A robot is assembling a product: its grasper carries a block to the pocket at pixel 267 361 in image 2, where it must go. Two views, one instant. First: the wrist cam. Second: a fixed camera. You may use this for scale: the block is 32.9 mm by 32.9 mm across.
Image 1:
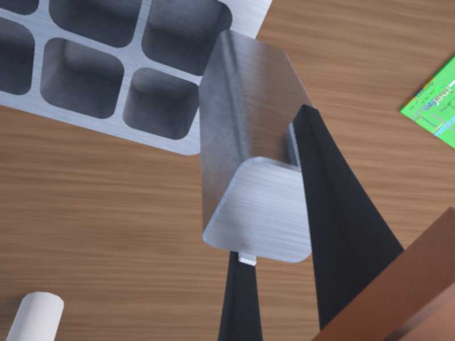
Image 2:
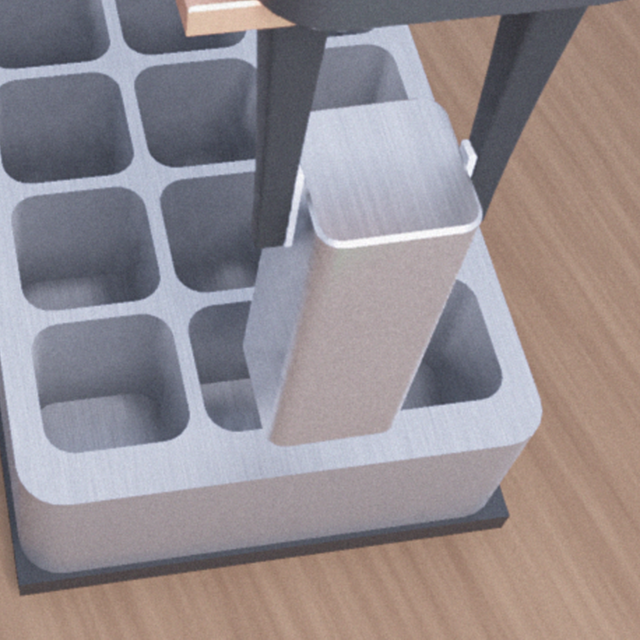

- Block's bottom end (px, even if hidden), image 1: (242, 73)
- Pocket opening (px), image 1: (186, 32)
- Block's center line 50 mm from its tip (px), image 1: (257, 135)
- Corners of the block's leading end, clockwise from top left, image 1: (223, 28), (288, 54), (258, 112), (197, 92)
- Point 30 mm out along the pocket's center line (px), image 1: (186, 53)
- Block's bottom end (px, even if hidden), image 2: (317, 382)
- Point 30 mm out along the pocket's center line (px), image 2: (282, 306)
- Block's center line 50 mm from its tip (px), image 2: (350, 275)
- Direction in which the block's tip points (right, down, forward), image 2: [-0.01, 0.51, 0.86]
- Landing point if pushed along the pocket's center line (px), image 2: (295, 443)
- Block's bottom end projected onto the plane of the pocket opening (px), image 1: (234, 46)
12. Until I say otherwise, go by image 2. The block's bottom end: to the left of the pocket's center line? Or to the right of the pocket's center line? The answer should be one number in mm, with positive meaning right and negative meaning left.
14.1
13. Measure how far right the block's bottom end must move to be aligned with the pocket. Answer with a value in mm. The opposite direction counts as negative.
-14.1
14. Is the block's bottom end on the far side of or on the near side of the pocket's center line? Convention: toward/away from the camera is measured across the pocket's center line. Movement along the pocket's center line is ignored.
Near side
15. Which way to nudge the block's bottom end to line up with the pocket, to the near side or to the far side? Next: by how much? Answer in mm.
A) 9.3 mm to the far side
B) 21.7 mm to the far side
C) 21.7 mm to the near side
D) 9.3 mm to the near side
B
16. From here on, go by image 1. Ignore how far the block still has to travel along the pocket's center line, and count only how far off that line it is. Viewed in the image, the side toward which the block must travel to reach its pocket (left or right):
Left
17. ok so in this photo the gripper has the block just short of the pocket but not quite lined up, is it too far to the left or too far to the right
too far to the right
